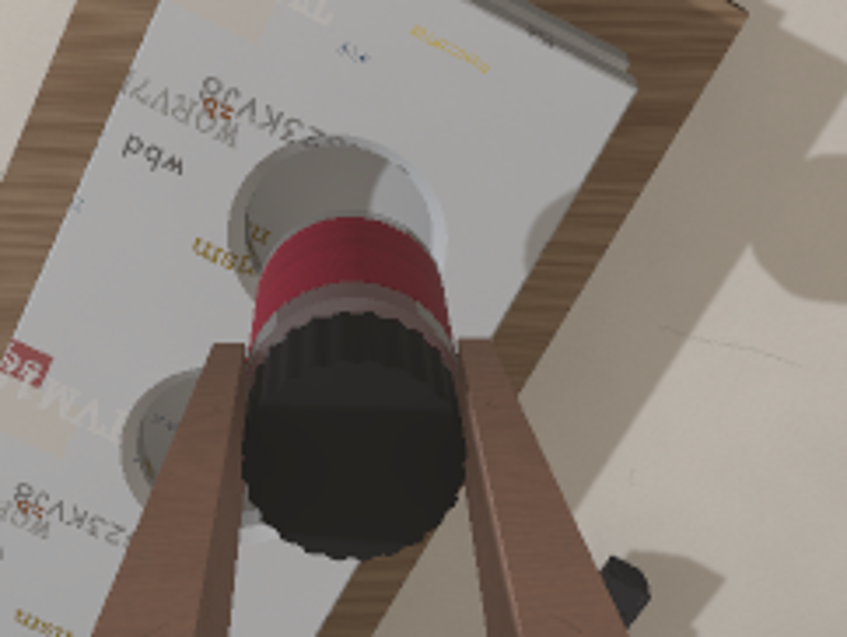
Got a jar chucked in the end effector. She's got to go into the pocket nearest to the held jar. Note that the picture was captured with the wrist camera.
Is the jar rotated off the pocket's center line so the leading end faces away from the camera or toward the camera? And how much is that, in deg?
away, 3°
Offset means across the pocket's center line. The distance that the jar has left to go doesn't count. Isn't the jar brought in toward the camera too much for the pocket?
Yes
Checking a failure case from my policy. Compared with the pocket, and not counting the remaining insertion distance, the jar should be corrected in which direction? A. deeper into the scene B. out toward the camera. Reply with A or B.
A
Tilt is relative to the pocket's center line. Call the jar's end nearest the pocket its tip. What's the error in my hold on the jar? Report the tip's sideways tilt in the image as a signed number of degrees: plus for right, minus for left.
-5°
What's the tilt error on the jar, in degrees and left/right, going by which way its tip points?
5° left
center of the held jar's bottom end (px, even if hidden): [350, 291]
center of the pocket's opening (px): [336, 240]
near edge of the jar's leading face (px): [366, 221]
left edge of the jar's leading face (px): [276, 276]
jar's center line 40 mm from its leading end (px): [353, 443]
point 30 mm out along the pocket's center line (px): [313, 333]
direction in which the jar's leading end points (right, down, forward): [-0.04, -0.37, 0.93]
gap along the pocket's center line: 20.7 mm
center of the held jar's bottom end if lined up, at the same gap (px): [321, 301]
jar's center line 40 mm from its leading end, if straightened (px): [316, 453]
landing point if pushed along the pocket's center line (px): [363, 231]
